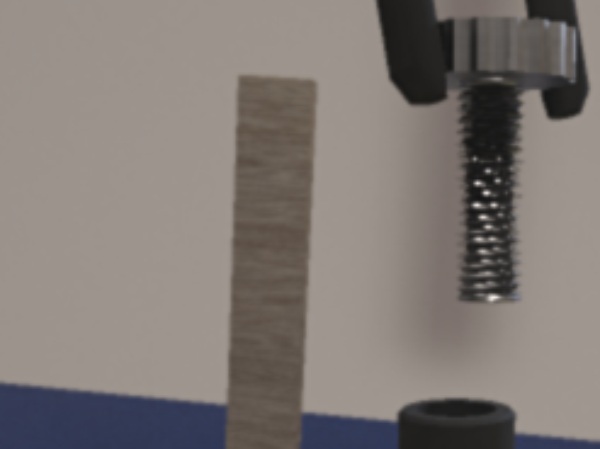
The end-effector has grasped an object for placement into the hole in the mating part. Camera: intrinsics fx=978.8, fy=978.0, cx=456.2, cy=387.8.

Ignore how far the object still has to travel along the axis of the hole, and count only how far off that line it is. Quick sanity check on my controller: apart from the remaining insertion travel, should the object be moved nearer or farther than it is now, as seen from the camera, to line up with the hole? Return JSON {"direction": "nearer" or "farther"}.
{"direction": "nearer"}
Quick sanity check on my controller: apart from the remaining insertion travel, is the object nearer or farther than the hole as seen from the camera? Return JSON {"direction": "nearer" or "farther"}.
{"direction": "farther"}
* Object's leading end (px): (489, 299)
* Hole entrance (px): (456, 408)
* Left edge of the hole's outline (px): (416, 408)
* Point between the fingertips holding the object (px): (501, 108)
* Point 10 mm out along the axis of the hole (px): (456, 296)
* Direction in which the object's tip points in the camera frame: [0.00, 0.98, 0.18]
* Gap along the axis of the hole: 9.5 mm
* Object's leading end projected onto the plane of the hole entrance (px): (488, 404)
